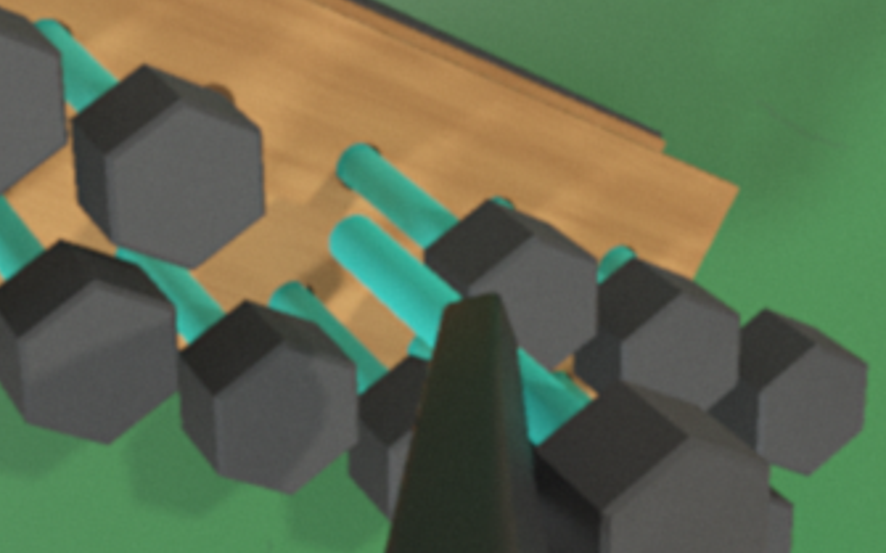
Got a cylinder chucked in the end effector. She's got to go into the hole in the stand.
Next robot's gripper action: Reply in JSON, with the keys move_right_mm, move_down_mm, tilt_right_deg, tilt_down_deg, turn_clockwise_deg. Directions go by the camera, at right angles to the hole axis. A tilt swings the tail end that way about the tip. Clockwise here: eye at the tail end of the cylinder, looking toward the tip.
{"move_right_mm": 0.2, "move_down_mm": -0.1, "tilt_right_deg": 0, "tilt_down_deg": 0, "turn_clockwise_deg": 0}
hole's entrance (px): (210, 109)
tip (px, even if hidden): (351, 237)
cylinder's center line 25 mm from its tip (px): (479, 352)
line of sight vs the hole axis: 28°
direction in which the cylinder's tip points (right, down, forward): [-0.48, -0.35, 0.80]
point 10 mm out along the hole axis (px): (246, 141)
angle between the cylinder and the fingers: 27°
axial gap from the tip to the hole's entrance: 35.3 mm
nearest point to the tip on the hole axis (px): (352, 236)
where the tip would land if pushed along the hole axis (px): (209, 109)
